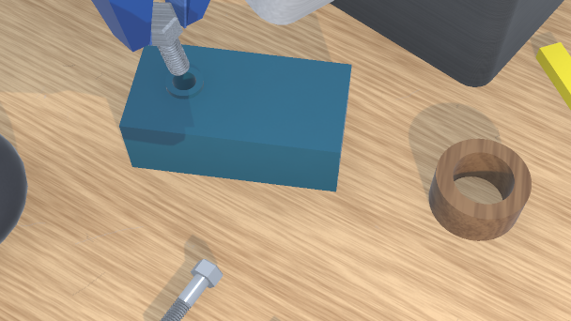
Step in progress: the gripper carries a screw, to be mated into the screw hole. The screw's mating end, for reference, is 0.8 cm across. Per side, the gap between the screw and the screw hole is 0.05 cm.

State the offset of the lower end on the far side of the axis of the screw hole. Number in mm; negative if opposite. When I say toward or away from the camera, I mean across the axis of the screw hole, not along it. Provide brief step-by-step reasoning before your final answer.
Lower end at (179, 67), screw hole at (184, 81)
Gap along the axis ≈ 8.6 mm
Pushed straight in, it lands at (182, 82)
Its miss has a component of 1.3 px towards the camera
Scale that way ≈ 2.07 px/mm
Offset = 1.3 / 2.07 = 0.6 mm
Answer: -0.6
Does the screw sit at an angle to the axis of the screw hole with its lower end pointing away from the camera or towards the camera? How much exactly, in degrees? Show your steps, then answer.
Lower end at (179, 67)
20 mm back along its center line: (163, 33)
If it were straight, that would be at (171, 27)
The difference has a component of 4.0 px towards the camera
At about 2.18 px/mm, that's 4.0 / 2.18 = 1.8 mm
Its tail end leans asin(1.8 / 20) = 5° that way, so its lower end points away from the camera
Answer: Away, 5°
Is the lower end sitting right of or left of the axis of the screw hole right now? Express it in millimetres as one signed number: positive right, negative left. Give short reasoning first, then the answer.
Lower end at (179, 67), screw hole at (184, 81)
Gap along the axis ≈ 8.6 mm
Pushed straight in, it lands at (182, 82)
Its miss has a component of 2.3 px left
Scale that way ≈ 2.7 px/mm
Offset = 2.3 / 2.7 = 0.9 mm
Answer: -0.9
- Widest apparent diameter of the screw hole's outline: 24 px
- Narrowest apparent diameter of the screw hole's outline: 18 px
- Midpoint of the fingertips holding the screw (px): (158, 28)
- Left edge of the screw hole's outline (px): (172, 82)
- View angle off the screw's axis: 38°
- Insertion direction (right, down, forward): [-0.04, 0.48, 0.88]
